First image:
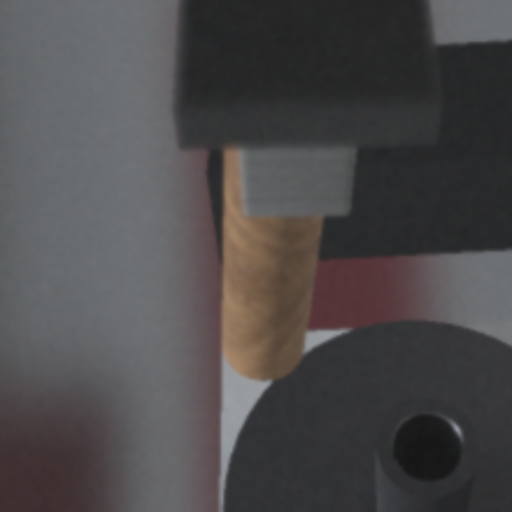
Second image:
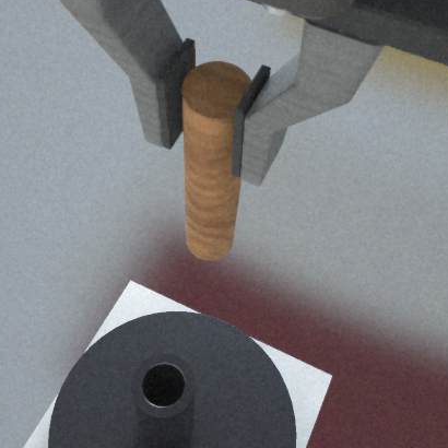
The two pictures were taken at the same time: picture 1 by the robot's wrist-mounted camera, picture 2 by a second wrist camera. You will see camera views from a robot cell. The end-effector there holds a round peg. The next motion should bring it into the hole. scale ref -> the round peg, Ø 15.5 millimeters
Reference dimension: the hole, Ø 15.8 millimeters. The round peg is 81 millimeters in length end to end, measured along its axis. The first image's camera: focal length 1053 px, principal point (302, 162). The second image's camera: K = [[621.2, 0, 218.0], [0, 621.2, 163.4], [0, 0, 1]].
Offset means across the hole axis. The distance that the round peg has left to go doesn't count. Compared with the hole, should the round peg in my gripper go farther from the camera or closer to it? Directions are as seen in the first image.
It should go closer to the camera.
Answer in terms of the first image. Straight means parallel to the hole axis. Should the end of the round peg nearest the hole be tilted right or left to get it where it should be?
right
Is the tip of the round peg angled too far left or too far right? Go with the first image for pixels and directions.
Too far left
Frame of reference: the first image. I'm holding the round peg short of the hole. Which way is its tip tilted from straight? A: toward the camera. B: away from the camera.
A
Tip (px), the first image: (263, 343)
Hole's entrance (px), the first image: (427, 445)
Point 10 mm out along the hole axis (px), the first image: (429, 430)
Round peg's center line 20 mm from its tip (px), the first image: (267, 288)
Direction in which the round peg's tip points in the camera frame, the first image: [-0.07, 0.62, 0.79]
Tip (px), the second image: (209, 238)
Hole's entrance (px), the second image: (163, 384)
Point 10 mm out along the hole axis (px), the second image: (162, 375)
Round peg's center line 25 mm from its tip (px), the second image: (211, 204)
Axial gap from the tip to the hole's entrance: 56.5 mm
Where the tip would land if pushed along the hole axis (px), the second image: (206, 312)
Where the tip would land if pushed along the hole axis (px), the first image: (285, 447)
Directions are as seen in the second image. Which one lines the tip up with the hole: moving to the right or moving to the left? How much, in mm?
16.7 mm left
